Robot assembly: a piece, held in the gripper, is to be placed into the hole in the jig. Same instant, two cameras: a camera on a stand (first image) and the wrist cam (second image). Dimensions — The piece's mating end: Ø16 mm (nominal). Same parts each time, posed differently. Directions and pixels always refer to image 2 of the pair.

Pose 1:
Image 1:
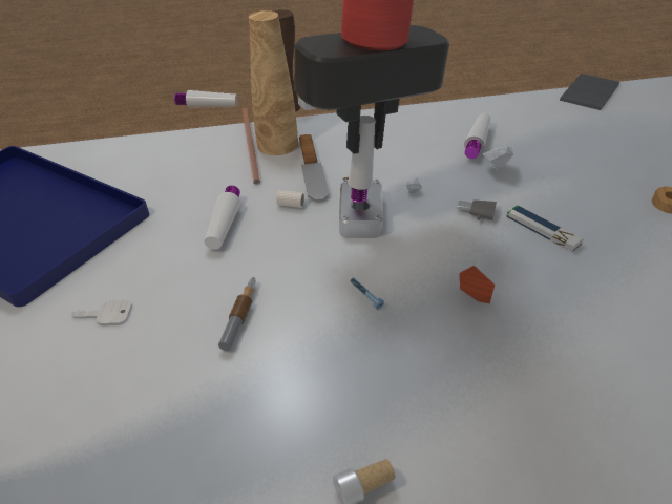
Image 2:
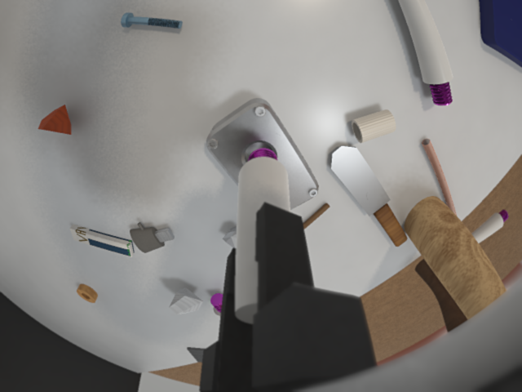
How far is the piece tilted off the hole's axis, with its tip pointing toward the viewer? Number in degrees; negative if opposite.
4
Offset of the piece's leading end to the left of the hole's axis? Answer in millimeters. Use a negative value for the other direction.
-2
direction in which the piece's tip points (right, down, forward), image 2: [0.00, -0.61, 0.80]

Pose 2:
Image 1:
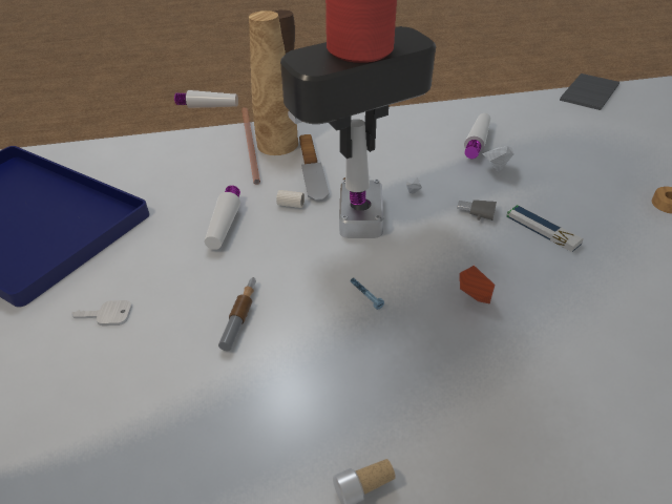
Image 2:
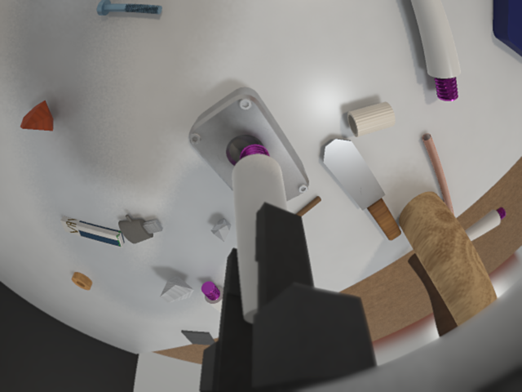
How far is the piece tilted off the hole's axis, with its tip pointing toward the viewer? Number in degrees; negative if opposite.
1
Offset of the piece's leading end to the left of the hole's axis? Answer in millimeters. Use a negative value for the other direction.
-5
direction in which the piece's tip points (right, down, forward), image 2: [-0.08, -0.64, 0.77]

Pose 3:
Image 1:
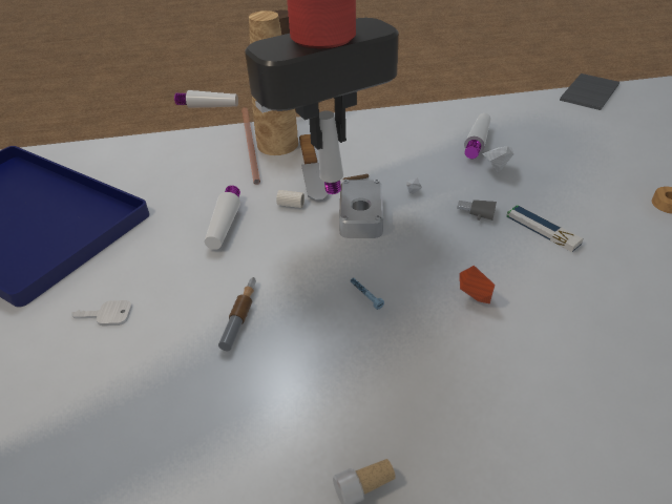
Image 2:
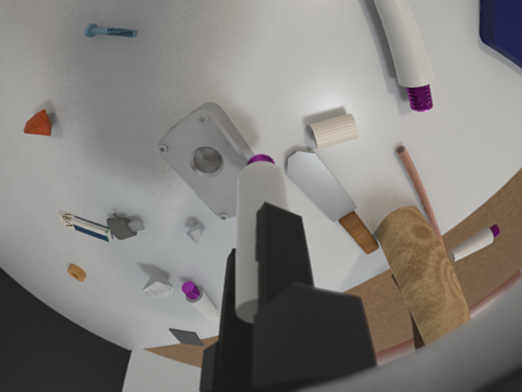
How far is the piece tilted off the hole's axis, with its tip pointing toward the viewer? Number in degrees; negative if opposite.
-3
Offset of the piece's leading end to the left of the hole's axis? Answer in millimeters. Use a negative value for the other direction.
-30
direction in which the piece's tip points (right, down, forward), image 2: [-0.01, -0.56, 0.83]

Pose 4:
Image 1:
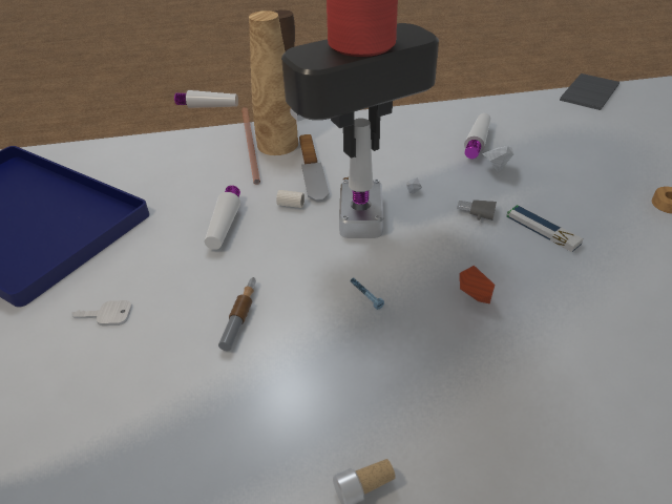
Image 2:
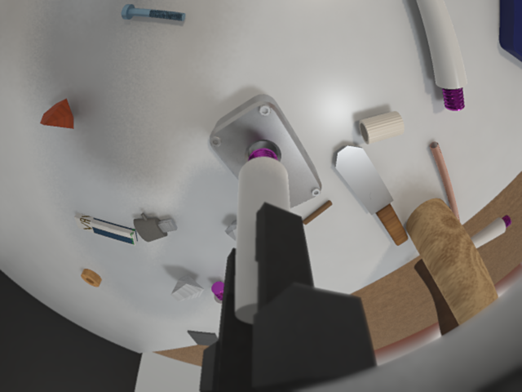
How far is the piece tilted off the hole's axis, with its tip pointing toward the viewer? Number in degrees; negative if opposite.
0
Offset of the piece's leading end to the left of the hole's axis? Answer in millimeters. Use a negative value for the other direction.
0
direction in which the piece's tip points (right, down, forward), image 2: [0.00, -0.61, 0.80]
